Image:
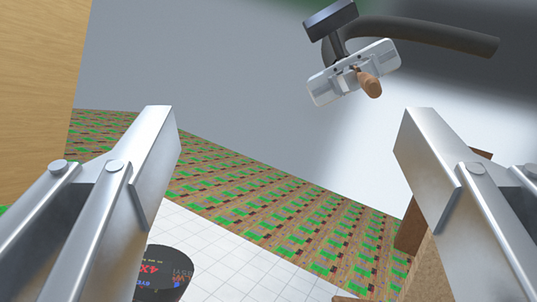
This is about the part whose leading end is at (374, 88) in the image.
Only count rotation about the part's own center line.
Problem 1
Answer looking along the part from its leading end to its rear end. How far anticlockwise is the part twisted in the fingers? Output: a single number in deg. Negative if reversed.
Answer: -6
